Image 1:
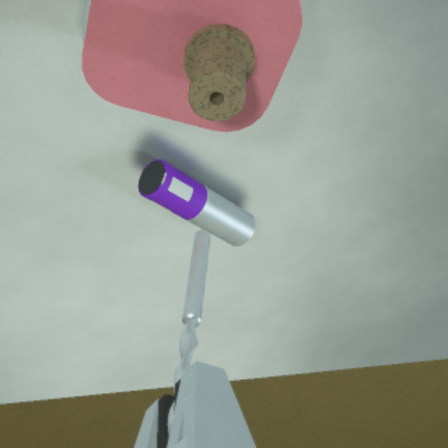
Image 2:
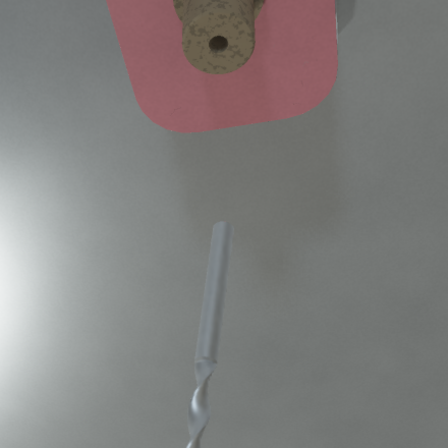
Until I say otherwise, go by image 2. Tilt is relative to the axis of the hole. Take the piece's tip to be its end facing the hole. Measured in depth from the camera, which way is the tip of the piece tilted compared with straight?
Toward the camera
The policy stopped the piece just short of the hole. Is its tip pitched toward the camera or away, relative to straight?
Its tip is pitched toward the camera.
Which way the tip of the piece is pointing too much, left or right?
It points too much to the right.
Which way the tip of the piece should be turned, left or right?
It should be turned to the left.
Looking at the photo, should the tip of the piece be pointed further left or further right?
It should be pointed further left.
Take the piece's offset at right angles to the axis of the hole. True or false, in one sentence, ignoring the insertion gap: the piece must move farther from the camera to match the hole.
False, it must not move farther from the camera.
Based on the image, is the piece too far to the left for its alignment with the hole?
No
